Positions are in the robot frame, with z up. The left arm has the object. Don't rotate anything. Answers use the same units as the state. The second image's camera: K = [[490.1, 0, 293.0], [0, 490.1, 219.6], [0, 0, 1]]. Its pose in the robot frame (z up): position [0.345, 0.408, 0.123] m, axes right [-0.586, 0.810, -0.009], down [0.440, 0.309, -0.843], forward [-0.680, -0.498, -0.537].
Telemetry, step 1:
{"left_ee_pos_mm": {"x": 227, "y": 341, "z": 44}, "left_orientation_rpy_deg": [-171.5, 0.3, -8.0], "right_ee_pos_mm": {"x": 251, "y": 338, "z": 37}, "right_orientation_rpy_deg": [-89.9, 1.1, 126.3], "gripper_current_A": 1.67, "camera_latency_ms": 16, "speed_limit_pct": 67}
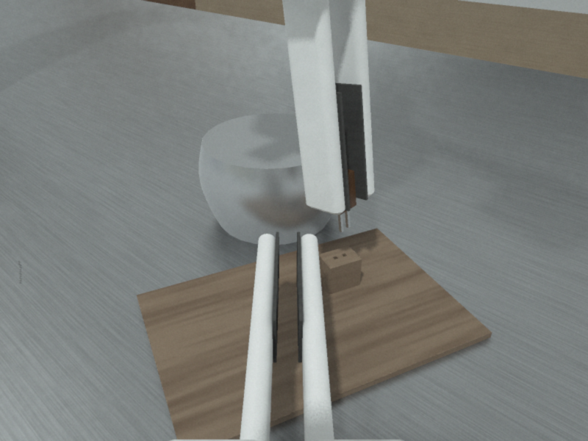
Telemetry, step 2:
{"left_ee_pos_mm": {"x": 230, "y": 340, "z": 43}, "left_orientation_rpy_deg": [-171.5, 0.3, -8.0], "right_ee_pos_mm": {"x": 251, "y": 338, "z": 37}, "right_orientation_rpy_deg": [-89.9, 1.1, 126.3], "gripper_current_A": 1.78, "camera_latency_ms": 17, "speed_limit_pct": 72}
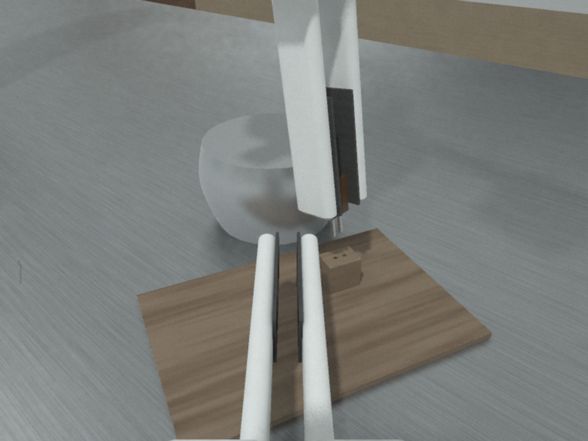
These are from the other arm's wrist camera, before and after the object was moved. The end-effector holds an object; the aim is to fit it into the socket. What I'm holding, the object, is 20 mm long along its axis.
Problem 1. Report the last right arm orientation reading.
[-89.9, 1.1, 126.3]

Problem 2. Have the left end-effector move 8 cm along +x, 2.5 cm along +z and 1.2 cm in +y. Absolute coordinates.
{"x": 310, "y": 352, "z": 68}
